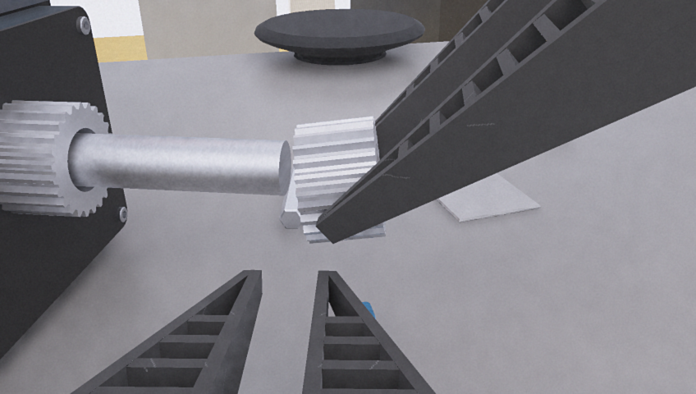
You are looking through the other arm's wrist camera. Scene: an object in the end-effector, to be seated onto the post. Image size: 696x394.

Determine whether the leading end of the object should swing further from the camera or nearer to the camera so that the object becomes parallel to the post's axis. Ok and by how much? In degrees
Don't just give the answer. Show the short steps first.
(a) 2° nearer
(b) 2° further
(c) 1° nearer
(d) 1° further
If it were straight, the object would be seen about 79° from end-on
It's seen about 81° from end-on
Its rear end leans 81 - 79 = 2° further from the camera, so its leading end points nearer to the camera
Final answer: b

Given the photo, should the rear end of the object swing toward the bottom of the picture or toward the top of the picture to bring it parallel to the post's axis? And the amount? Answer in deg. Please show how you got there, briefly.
Leading end at (305, 184)
10 mm back along its center line: (347, 179)
If it were straight, that would be at (347, 186)
The difference has a component of 6.3 px toward the top of the picture
At about 4.3 px/mm, that's 6.3 / 4.3 = 1.5 mm
Its rear end leans asin(1.5 / 10) = 9° that way, so its leading end points toward the bottom of the picture
Final answer: down, 9°
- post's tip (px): (285, 168)
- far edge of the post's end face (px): (291, 168)
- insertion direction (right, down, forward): [-0.99, -0.05, 0.12]
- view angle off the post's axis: 77°
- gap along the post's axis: 4.9 mm
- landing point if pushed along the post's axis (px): (284, 183)
